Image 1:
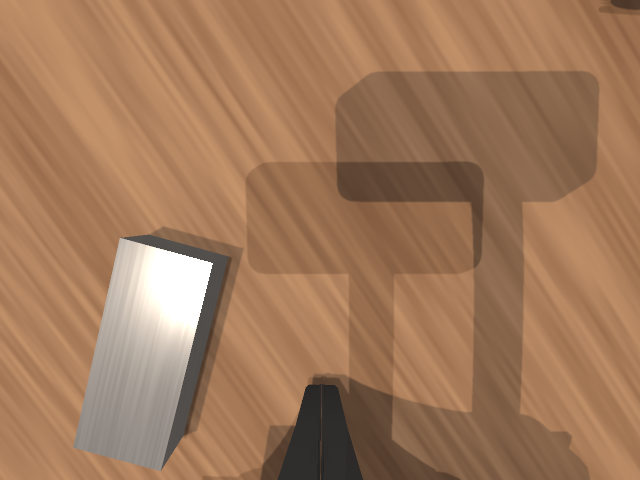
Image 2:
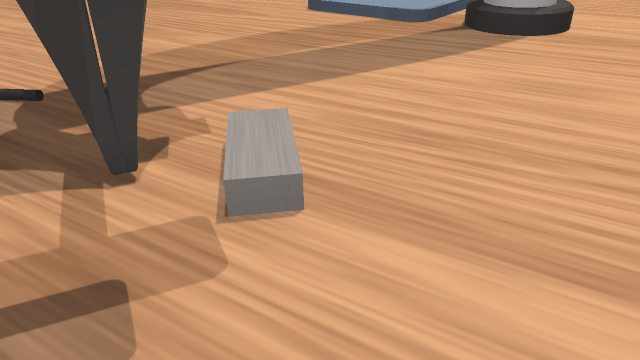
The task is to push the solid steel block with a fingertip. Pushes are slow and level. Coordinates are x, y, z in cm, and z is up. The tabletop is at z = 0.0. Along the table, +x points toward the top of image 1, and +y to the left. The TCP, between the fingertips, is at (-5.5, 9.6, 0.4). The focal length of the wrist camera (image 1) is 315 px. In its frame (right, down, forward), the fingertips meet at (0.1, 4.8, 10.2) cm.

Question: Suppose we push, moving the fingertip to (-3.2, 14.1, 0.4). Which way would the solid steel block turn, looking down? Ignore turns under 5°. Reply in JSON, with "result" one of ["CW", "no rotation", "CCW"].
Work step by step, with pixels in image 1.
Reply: The push goes from (321, 388) to (179, 316).
In image 1, it goes mostly left.
The center of mass is at (154, 347). Projected to the push's height, it's at (160, 343).
The push's line passes above the center of mass.
Pushing left, above the center of mass, turns it counterclockwise.
Answer: {"result": "CCW"}

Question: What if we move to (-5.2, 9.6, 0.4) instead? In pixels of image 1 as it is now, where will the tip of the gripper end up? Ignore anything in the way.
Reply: (321, 379)

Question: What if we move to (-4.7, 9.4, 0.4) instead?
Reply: (328, 364)
